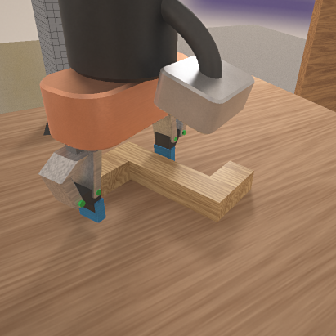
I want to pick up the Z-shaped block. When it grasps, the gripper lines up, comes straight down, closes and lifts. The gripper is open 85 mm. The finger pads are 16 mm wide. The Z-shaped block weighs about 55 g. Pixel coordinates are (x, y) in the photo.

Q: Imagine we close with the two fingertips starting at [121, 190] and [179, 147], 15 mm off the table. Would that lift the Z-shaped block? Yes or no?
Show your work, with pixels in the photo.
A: Way in: clear.
The fingers overlap it by 5 mm from their tips.
Width at the pads: 25 mm
Once gripped, the pads press on it head-on.
Weight: about 55 g
Center of mass: [168, 177], 17 mm horizontally from the middle of where it's gripped
The pads can hold that.
Answer: Yes
